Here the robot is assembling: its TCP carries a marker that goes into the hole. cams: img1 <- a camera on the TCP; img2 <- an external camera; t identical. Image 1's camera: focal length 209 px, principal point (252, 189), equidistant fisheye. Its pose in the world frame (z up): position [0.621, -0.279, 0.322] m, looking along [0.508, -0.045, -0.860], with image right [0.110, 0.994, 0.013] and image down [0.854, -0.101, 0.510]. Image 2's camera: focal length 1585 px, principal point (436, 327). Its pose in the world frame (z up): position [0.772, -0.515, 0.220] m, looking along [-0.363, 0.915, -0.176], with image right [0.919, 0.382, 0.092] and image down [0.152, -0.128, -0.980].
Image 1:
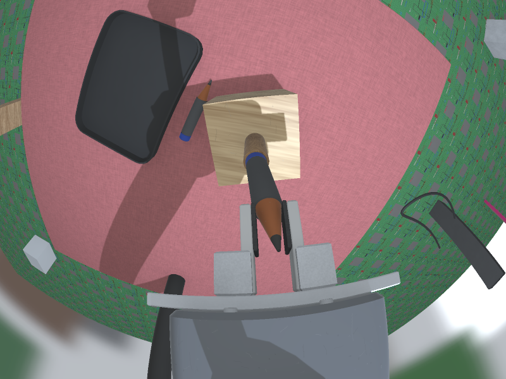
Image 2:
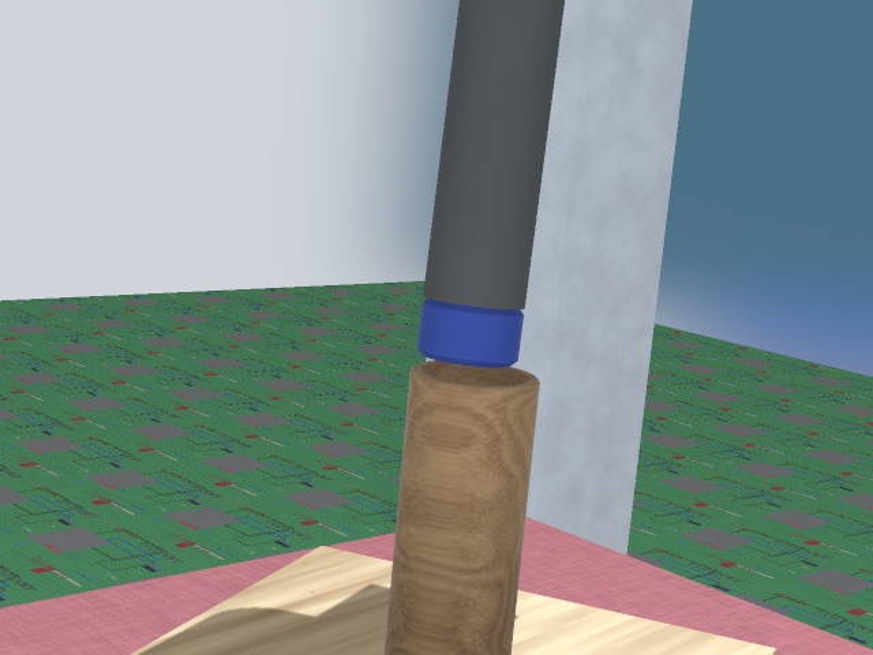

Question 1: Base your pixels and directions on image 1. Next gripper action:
Swing the marker's tail end 4 deg left, pivoting on its leading end. Shift the marker 1.6 mm away from the camera. Then guide it straight in.
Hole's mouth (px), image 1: (256, 162)
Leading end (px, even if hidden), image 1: (255, 161)
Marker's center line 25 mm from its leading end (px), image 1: (259, 175)
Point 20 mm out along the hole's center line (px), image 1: (257, 173)
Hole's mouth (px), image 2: (475, 373)
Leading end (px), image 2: (466, 359)
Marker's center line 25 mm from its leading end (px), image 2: (486, 204)
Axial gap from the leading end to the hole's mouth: 2.0 mm
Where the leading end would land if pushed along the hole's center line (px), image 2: (465, 372)
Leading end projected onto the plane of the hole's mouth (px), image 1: (255, 160)

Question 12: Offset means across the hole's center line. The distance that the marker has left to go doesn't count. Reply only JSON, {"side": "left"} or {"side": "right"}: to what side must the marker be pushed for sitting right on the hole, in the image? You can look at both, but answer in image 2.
{"side": "right"}

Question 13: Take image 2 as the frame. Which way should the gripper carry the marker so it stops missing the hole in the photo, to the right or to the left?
It should carry it to the right.

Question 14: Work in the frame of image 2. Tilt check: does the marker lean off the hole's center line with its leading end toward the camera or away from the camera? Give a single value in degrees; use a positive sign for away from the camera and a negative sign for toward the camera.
-4
